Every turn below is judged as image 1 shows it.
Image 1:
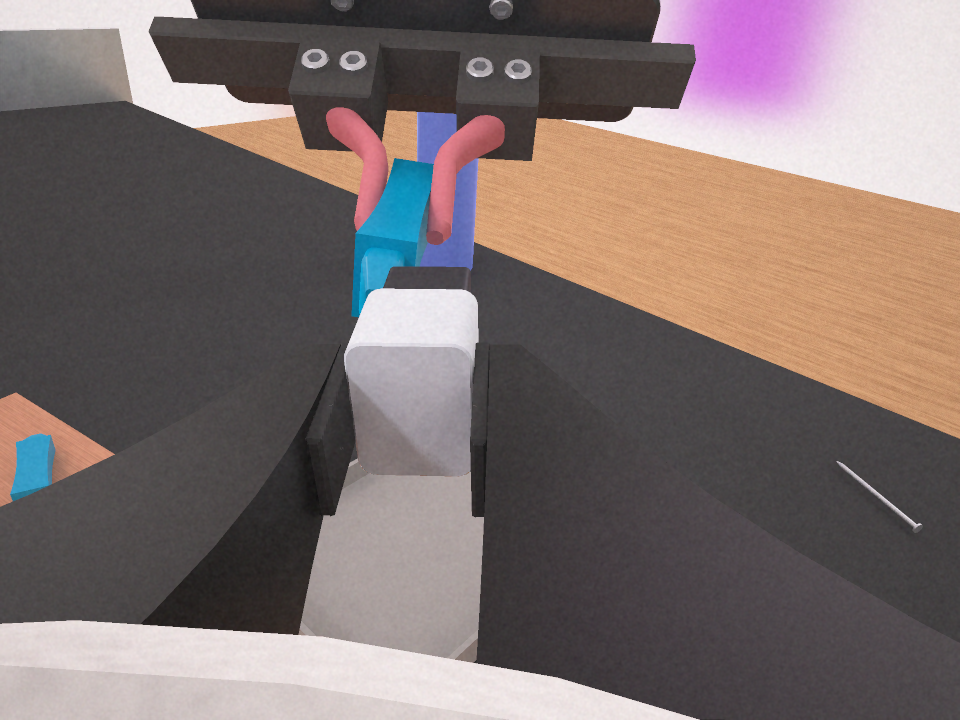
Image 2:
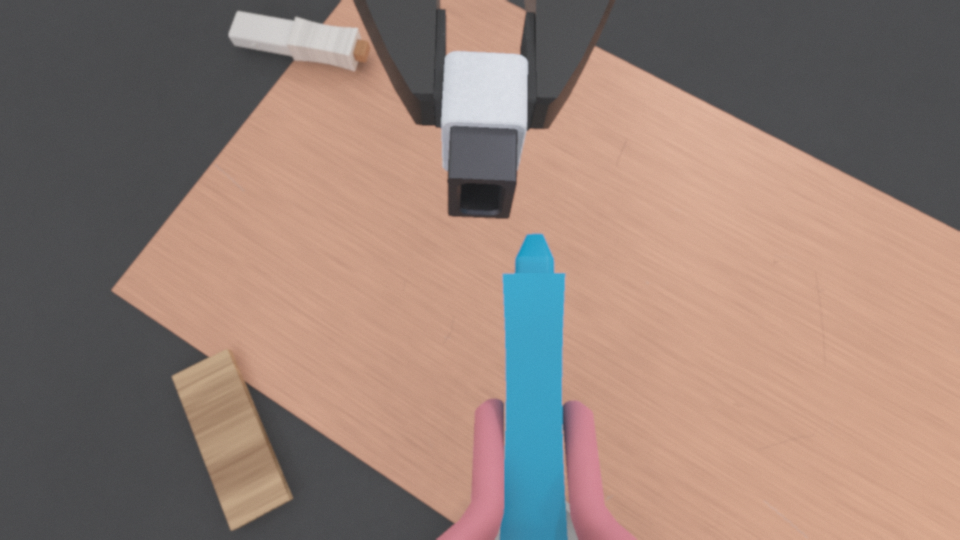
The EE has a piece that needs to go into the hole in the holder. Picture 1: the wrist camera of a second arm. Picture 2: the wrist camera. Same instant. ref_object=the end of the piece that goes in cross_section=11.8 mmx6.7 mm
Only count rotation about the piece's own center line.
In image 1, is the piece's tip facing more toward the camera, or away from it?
Toward
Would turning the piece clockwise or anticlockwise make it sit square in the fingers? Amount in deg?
Anticlockwise, 6°
